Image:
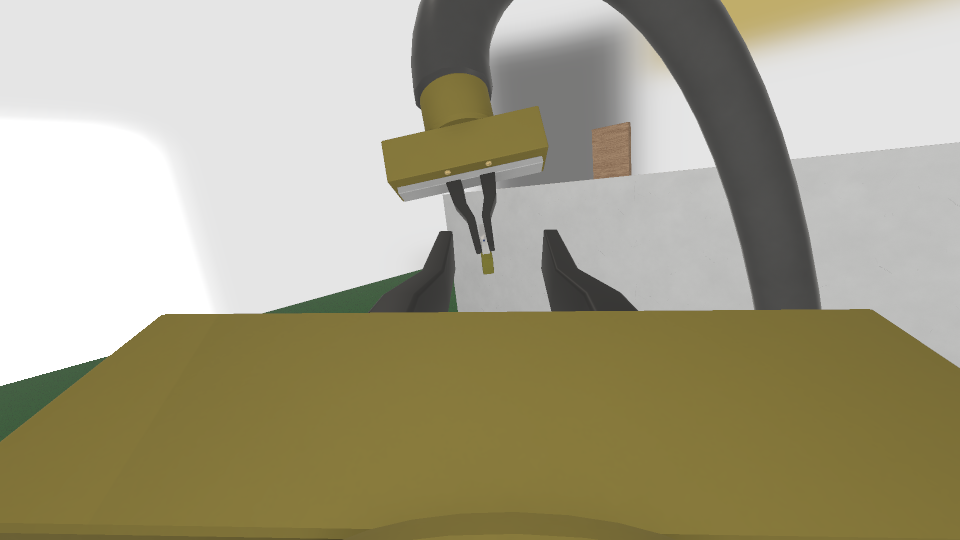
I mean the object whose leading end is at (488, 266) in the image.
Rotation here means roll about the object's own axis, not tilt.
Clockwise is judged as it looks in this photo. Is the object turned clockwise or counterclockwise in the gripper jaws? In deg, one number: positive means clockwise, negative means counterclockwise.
6
